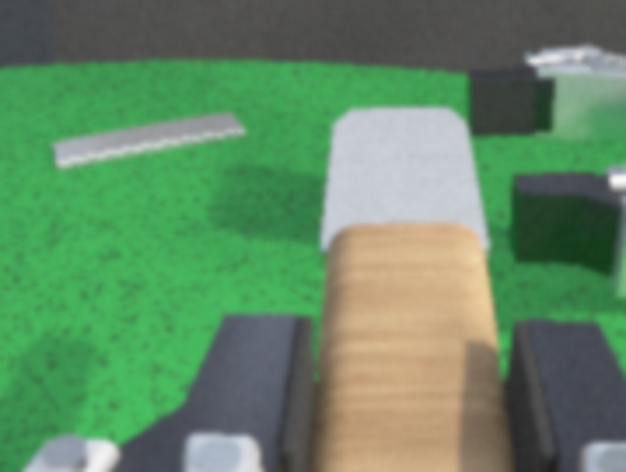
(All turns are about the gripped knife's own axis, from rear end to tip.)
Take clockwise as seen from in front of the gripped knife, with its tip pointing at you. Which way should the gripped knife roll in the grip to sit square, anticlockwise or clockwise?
anticlockwise
